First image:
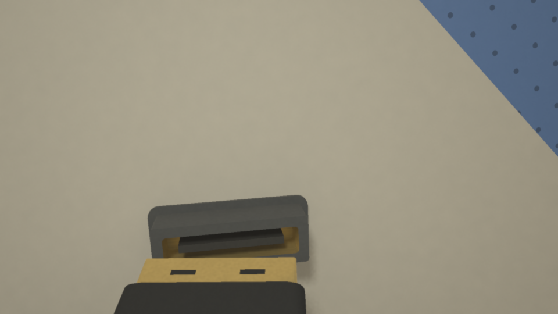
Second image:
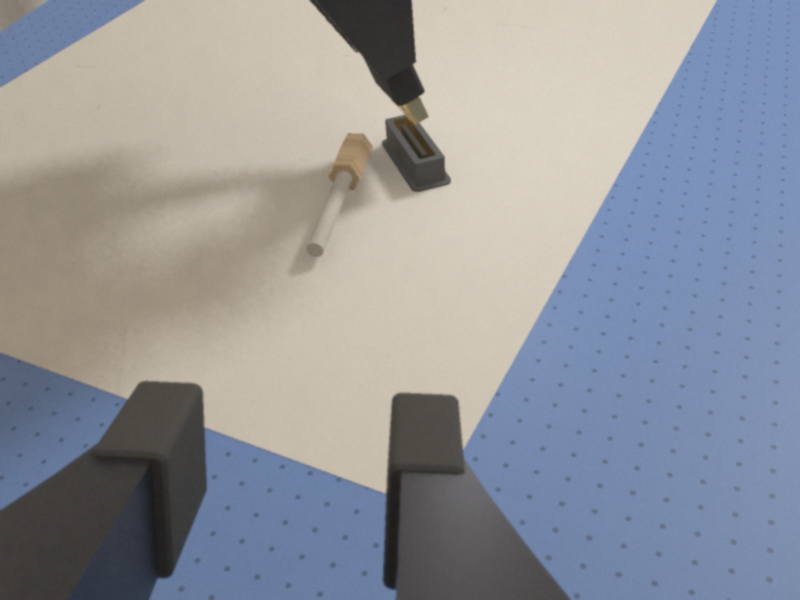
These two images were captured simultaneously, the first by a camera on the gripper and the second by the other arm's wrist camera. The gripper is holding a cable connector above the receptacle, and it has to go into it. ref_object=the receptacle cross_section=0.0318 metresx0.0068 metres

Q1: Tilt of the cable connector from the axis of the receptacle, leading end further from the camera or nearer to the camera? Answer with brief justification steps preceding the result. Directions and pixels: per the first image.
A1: Leading end at (221, 268)
10 mm back along its center line: (215, 306)
If it were straight, that would be at (222, 292)
The difference has a component of 15.1 px further from the camera
At about 4.85 px/mm, that's 15.1 / 4.85 = 3.1 mm
Its tail end leans asin(3.1 / 10) = 18° that way, so its leading end points nearer to the camera
Final answer: Nearer
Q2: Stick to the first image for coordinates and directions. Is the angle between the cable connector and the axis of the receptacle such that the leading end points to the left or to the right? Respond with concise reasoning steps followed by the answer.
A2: Leading end at (221, 268)
10 mm back along its center line: (215, 306)
If it were straight, that would be at (222, 292)
The difference has a component of 8.1 px to the left
At about 5.38 px/mm, that's 8.1 / 5.38 = 1.5 mm
Its tail end leans asin(1.5 / 10) = 9° that way, so its leading end points to the right
Final answer: Right
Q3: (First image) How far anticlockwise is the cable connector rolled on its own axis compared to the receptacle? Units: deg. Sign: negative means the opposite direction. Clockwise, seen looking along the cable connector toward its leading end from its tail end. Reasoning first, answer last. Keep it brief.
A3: Across its leading end, its midline runs from (147, 268) to (296, 267)
Matched to the receptacle, that would run from (147, 268) to (296, 267)
So it's rolled about 0°
Final answer: 0
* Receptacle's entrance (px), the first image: (232, 245)
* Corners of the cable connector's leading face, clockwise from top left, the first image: (145, 257), (296, 256), (296, 278), (150, 279)
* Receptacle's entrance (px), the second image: (413, 137)
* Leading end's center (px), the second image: (409, 108)
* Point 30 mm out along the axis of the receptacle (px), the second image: (408, 63)
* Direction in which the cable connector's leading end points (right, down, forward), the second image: [0.41, 0.73, 0.55]
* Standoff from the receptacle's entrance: 10.9 mm
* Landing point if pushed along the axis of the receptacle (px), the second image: (411, 134)
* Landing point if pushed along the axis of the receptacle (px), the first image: (221, 247)
